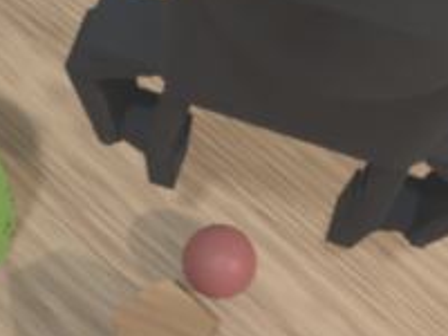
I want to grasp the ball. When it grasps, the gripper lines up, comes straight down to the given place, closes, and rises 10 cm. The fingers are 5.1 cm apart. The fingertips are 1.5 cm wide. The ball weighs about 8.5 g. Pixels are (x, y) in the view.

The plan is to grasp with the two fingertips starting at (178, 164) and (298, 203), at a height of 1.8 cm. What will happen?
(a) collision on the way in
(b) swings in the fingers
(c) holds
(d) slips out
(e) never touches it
e
